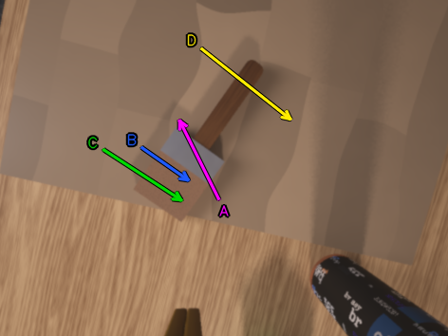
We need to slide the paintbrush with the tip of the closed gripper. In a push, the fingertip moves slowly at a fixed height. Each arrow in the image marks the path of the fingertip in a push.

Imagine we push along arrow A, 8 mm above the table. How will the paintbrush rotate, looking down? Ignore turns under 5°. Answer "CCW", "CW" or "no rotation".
CW
